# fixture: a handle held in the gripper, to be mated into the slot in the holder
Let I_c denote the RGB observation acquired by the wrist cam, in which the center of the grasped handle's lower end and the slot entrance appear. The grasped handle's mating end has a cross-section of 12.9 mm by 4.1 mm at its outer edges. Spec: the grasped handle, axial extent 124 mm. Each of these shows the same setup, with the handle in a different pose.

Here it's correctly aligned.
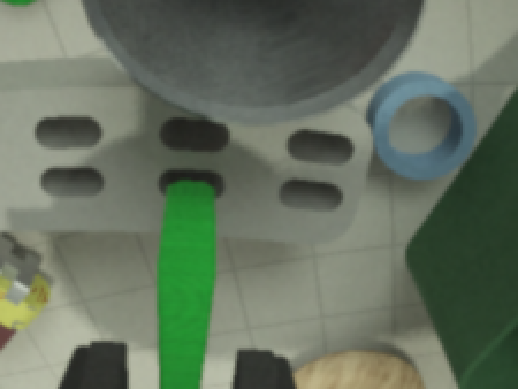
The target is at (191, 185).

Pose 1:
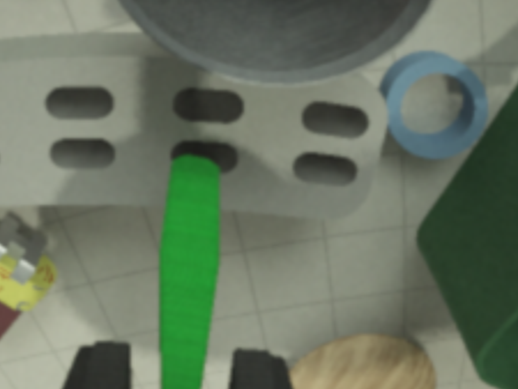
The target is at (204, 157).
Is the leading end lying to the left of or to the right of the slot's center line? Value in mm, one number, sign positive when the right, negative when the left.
-2.2
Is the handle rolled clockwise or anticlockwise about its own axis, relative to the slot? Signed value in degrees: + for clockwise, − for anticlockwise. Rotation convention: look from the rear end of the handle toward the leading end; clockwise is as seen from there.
+9
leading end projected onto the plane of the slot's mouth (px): (196, 156)

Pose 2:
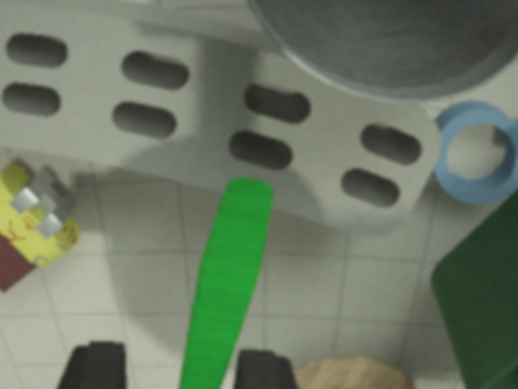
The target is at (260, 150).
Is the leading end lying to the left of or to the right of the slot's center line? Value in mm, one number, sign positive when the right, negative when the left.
-2.0
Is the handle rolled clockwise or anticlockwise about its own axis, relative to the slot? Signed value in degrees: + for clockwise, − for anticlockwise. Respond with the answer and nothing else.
-10
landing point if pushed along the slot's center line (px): (252, 171)

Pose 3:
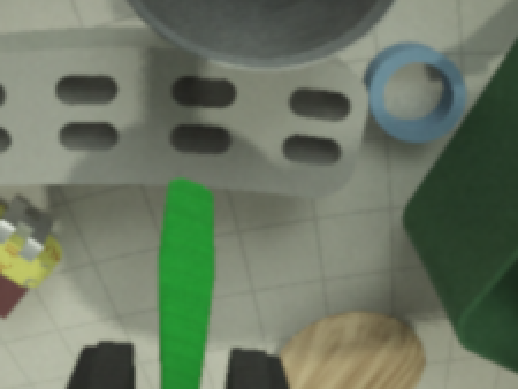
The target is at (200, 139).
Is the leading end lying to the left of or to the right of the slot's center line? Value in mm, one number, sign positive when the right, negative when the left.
-2.0
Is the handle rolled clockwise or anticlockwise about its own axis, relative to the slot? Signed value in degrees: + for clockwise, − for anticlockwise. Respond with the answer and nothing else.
+19
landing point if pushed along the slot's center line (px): (192, 160)

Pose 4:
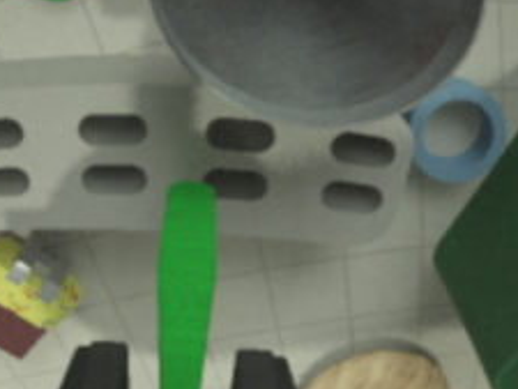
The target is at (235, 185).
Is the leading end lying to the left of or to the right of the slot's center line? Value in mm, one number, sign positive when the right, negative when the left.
-11.9
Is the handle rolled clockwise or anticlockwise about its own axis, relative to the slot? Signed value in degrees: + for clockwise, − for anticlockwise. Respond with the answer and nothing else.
+1
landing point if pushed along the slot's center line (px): (191, 184)

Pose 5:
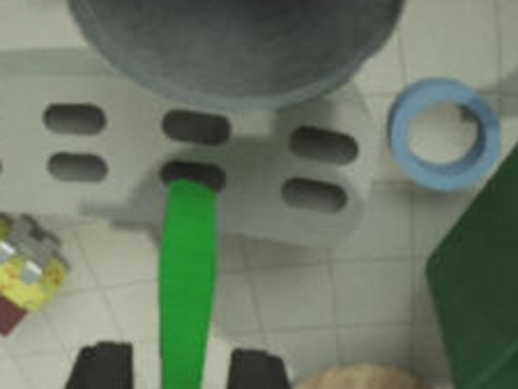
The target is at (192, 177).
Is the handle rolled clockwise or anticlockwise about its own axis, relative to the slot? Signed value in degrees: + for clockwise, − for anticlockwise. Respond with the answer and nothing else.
+15
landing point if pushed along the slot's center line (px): (192, 183)
